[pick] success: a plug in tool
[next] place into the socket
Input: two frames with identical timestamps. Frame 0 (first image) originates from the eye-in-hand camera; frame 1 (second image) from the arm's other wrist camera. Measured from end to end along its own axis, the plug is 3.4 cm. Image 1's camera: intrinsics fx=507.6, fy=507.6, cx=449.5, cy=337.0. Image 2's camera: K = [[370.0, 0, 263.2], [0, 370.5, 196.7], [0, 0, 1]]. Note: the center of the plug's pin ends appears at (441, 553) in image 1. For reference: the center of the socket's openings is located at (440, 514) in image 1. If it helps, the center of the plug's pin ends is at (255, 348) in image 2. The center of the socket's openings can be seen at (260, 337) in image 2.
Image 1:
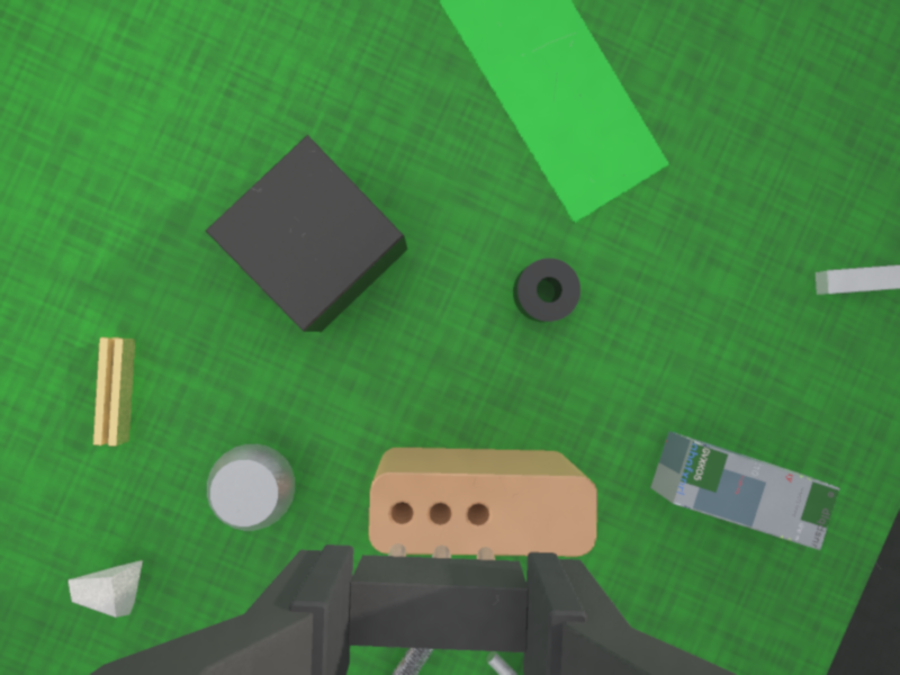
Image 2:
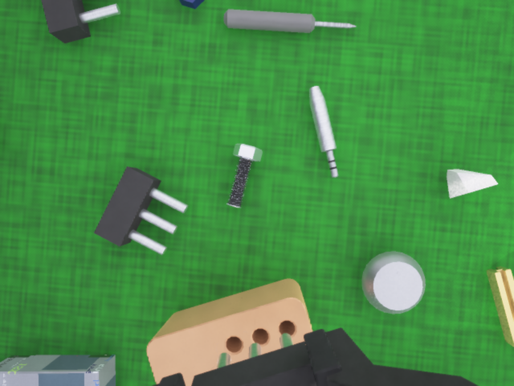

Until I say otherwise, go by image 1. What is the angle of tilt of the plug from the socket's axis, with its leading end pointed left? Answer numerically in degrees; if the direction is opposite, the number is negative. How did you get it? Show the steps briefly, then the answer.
Leading end at (441, 553)
30 mm back along its center line: (438, 607)
If it were straight, that would be at (445, 614)
The difference has a component of 6.1 px left
At about 4.66 px/mm, that's 6.1 / 4.66 = 1.3 mm
Its back end leans asin(1.3 / 30) = 2° that way, so its leading end points right
Answer: -2
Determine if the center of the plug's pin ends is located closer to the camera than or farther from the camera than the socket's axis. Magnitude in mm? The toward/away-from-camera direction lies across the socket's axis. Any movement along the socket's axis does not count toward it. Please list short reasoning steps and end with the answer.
Image 1: leading end at (441, 553), socket at (440, 514)
Image 2: leading end at (255, 348), socket at (260, 337)
Let g be the gap along the axis, d the offset away from image 1's camera, and s the offset to the right in image 1
s ≈ -0.3 mm
In image 1 it looks 10.1 mm out along the axis: 0.34 g + 0.94 d = 10.1
In image 2 it looks 4.3 mm out along the axis: 0.37 g - 0.81 d + 0.45 s = 4.3
Solving: g = 19.8 mm, d = 3.6 mm
Answer: Farther, 3.6 mm
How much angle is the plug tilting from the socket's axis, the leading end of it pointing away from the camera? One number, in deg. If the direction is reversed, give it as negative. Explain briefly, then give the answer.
Leading end at (441, 553)
30 mm back along its center line: (438, 607)
If it were straight, that would be at (445, 614)
The difference has a component of 7.6 px closer to the camera
At about 4.63 px/mm, that's 7.6 / 4.63 = 1.6 mm
Its back end leans asin(1.6 / 30) = 3° that way, so its leading end points farther from the camera
Answer: 3
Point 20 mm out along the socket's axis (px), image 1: (442, 540)
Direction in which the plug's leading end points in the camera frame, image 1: [0.01, 0.04, 1.00]
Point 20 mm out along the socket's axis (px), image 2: (258, 358)
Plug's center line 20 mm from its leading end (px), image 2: (255, 377)
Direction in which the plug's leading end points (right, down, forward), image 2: [-0.03, -0.05, 1.00]
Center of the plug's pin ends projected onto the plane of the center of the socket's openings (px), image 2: (257, 329)
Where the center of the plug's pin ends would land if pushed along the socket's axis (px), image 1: (440, 526)
